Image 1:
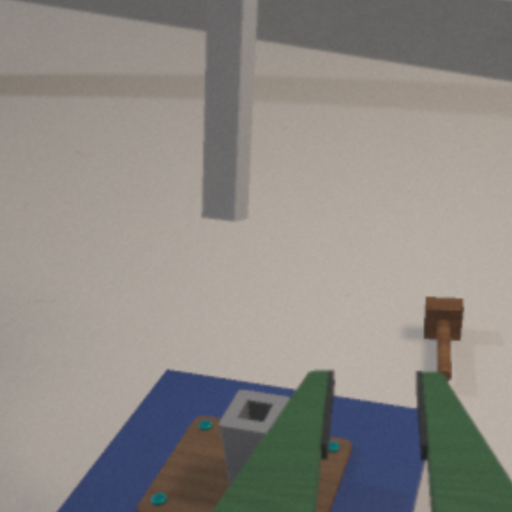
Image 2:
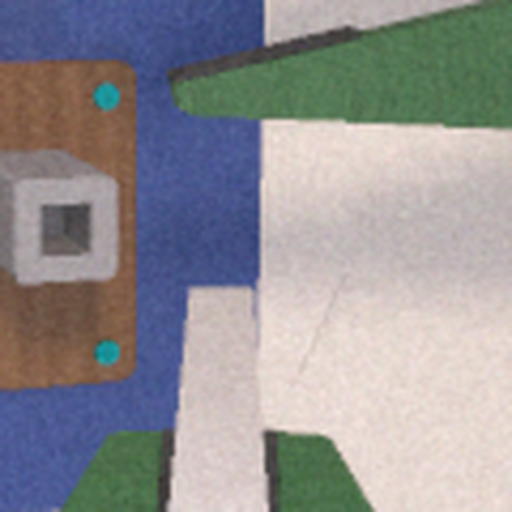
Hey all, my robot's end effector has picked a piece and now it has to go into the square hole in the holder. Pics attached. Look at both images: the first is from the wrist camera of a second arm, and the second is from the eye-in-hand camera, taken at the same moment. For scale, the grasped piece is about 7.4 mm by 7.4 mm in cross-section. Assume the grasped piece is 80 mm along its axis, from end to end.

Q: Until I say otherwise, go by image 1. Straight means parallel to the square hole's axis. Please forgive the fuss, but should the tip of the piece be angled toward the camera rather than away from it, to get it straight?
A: No
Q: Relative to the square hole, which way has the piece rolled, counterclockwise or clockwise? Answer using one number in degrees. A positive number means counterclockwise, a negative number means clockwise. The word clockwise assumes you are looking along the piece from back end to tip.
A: 0
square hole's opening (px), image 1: [255, 410]
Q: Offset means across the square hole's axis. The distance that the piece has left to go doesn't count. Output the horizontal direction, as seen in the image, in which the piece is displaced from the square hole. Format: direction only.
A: left
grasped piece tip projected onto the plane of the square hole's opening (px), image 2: [87, 228]
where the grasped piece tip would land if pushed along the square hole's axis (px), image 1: [251, 418]
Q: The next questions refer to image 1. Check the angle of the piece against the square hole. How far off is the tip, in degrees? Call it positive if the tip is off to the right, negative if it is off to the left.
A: -9°
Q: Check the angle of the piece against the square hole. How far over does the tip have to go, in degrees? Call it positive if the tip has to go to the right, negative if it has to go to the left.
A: +9°
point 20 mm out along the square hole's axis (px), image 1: [247, 351]
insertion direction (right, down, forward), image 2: [-0.34, -0.26, 0.90]
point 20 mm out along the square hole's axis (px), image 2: [104, 257]
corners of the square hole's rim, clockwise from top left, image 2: [40, 205], [91, 203], [91, 254], [41, 257]
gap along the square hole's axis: 57.9 mm
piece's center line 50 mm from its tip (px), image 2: [219, 443]
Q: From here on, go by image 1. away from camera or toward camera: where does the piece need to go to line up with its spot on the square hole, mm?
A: away from camera, 2.9 mm
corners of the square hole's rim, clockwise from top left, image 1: [247, 399], [273, 404], [263, 422], [236, 417]
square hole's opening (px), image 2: [66, 230]
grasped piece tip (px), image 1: [225, 218]
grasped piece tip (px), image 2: [220, 319]
